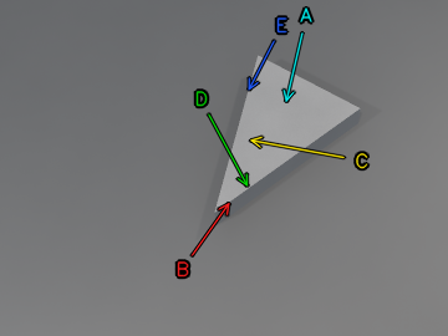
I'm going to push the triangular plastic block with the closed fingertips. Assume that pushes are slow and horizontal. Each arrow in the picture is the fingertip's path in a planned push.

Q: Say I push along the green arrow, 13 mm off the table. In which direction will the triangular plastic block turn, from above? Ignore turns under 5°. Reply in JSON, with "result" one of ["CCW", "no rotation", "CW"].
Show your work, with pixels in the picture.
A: The push goes from [208, 114] to [247, 185].
In the picture, it goes mostly down.
The center of mass is at [279, 130]. Projected to the push's height, it's at [278, 126].
The push's line passes left of the center of mass.
Pushing down, left of the center of mass, turns it counterclockwise.
Answer: {"result": "CCW"}
